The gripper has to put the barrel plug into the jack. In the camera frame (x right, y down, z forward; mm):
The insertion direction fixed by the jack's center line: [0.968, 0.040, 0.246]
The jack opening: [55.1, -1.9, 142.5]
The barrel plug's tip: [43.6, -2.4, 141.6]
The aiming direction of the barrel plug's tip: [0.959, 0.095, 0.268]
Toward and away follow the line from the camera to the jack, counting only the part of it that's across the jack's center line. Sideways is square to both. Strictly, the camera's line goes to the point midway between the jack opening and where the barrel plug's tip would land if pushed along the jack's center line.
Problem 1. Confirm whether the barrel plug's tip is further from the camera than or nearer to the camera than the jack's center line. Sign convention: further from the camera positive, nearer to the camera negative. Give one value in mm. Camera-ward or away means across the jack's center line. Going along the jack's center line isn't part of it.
2
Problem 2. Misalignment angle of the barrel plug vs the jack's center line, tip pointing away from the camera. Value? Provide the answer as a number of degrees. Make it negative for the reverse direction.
1
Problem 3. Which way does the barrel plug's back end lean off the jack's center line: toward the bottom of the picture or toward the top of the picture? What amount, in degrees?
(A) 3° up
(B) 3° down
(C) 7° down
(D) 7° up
A
